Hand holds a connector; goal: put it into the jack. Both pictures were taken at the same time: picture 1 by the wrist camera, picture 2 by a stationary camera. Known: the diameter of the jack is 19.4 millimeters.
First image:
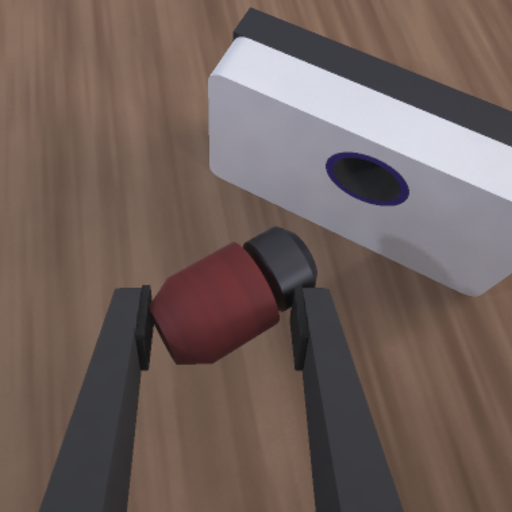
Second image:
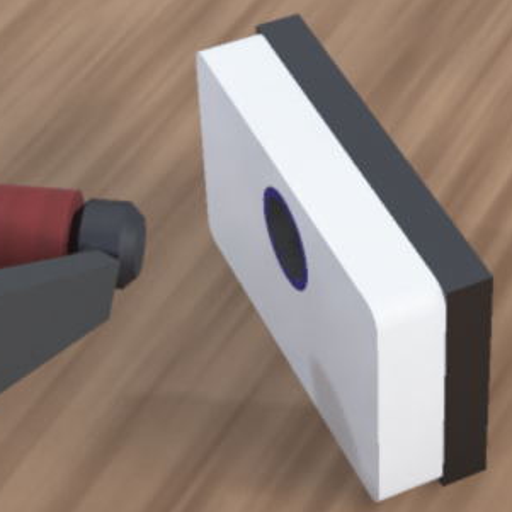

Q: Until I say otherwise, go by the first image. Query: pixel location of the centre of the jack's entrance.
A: [366, 180]
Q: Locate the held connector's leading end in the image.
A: [301, 254]
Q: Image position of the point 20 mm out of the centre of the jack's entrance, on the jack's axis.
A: [338, 240]
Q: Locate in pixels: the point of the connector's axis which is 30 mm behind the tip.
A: [195, 316]
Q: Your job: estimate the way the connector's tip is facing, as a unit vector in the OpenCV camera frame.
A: [0.85, -0.42, 0.30]
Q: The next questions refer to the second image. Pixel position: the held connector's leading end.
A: [140, 246]
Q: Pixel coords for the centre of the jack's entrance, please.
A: [285, 238]
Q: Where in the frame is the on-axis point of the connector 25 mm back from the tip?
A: [21, 236]
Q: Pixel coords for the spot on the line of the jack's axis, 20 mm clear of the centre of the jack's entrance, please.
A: [198, 267]
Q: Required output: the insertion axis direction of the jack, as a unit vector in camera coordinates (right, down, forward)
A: [0.87, -0.27, 0.41]
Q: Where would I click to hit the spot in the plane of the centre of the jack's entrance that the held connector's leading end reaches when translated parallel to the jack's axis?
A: [271, 203]
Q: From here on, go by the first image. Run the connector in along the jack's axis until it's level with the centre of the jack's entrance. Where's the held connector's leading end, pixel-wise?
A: [346, 161]
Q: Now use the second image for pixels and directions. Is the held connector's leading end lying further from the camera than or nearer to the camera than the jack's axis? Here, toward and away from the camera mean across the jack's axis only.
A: Further
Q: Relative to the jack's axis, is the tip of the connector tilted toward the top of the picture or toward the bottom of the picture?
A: Down
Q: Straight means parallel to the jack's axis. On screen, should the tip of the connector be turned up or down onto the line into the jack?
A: up
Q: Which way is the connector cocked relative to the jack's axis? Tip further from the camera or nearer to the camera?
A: Nearer
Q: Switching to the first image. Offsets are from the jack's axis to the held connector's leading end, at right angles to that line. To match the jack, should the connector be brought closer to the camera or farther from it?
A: Farther
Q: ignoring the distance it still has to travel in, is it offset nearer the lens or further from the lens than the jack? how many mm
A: nearer the lens, 4.6 mm
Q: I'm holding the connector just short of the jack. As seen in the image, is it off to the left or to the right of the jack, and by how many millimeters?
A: To the left, 6.9 mm
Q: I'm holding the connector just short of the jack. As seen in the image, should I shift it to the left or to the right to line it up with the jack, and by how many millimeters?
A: To the right, 6.9 mm
